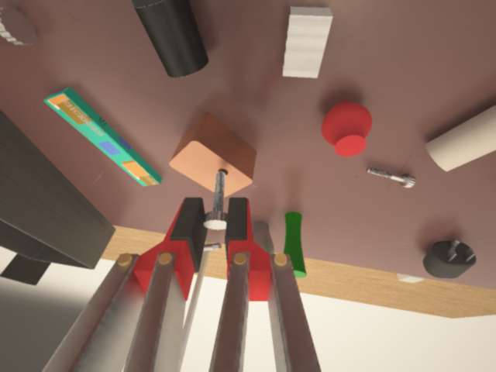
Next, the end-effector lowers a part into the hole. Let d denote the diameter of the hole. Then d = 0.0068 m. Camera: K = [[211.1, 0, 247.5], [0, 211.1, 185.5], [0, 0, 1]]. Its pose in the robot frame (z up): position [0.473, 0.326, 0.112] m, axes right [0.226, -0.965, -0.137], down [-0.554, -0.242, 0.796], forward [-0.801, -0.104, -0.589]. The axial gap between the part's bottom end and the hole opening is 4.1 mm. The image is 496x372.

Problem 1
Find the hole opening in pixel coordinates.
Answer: x=223, y=172
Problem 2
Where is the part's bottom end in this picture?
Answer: x=220, y=174
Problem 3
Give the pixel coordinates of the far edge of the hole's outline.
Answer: x=222, y=175
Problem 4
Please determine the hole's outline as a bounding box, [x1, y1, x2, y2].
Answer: [217, 168, 228, 175]
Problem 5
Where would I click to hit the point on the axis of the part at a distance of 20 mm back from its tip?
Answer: x=218, y=203
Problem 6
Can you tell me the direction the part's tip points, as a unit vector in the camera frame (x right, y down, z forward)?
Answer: [0.00, -0.85, 0.52]
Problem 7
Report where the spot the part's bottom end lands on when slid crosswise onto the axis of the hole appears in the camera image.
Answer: x=221, y=177
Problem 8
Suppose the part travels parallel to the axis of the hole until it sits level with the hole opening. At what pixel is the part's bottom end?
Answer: x=222, y=169
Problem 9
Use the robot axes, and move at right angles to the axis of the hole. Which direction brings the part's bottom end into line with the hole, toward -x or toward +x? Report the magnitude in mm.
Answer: -x, 2.8 mm
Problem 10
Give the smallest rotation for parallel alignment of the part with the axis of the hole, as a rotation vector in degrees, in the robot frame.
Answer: [-9, 3, 0]
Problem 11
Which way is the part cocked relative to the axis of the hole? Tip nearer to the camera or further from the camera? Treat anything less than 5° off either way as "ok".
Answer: ok
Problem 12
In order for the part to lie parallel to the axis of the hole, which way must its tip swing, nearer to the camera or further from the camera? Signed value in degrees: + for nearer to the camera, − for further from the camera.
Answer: -3
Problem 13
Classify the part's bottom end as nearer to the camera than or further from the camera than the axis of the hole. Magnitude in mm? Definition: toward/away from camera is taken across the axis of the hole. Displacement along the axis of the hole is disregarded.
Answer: nearer, 2.7 mm
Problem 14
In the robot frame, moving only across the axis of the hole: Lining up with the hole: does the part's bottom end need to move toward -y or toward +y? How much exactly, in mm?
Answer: -y, 1.0 mm
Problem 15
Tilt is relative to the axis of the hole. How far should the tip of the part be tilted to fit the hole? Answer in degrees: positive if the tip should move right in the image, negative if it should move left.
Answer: +9°
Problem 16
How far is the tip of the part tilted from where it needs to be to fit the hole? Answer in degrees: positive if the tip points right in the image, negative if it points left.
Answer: -9°
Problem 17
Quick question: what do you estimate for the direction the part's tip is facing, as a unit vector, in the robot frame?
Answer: [0.06, 0.15, -0.99]
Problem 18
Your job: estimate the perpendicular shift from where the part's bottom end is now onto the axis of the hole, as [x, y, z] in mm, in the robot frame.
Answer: [-2.8, -1.0, 0.0]
